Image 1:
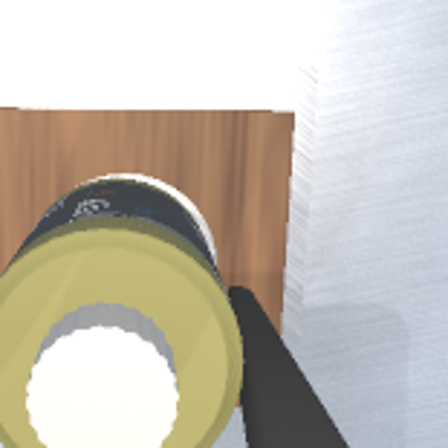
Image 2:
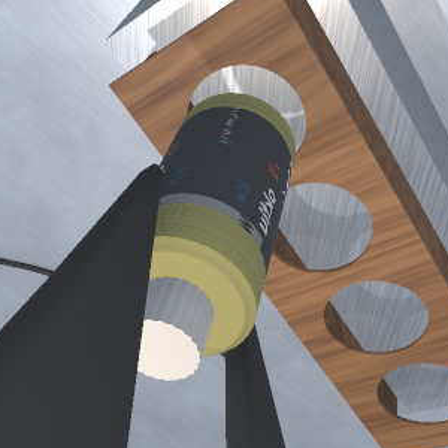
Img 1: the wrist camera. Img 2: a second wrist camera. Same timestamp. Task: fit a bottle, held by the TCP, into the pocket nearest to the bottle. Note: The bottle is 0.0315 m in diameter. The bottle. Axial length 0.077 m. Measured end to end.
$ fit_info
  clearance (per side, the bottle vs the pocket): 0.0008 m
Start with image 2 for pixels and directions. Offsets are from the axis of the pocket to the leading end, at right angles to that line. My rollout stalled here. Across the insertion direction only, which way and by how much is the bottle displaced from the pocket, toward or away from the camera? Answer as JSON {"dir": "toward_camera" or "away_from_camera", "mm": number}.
{"dir": "away_from_camera", "mm": 1.5}
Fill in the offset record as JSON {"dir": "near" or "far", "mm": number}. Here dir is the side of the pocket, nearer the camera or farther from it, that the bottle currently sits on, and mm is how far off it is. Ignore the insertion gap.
{"dir": "far", "mm": 1.5}
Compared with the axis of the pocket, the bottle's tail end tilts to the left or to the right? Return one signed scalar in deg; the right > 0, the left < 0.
-0.1
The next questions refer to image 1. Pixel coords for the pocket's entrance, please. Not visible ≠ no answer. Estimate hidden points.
[124, 268]
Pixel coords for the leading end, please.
[117, 270]
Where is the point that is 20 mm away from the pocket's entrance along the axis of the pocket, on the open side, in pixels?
[121, 288]
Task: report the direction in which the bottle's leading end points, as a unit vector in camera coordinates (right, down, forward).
[0.05, -0.29, 0.96]
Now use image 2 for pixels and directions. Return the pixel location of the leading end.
[237, 145]
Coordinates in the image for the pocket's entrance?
[245, 123]
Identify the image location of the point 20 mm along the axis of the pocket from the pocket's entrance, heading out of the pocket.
[231, 160]
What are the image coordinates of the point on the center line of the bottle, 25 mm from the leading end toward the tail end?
[217, 196]
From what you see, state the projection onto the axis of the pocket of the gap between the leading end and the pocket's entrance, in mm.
9.7
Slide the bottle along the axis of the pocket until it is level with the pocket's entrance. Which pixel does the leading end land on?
[243, 128]
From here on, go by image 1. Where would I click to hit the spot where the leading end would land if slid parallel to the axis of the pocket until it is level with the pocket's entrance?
[118, 261]
